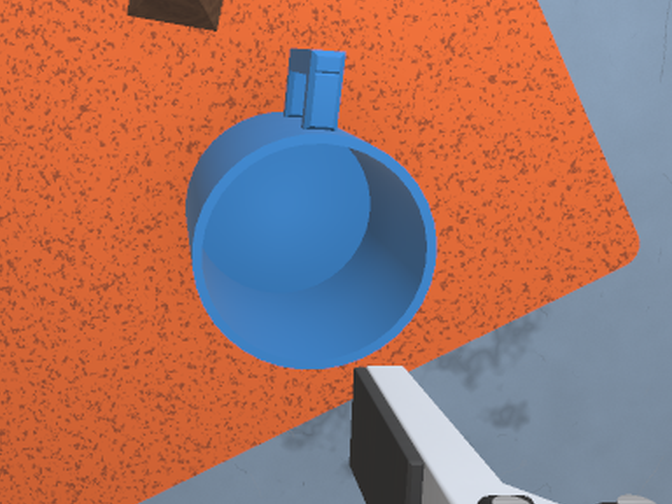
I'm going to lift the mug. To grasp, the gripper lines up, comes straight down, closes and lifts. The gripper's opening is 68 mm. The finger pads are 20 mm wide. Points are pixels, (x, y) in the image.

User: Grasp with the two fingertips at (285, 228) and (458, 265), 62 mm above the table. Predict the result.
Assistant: It's held firmly, and lifts cleanly.
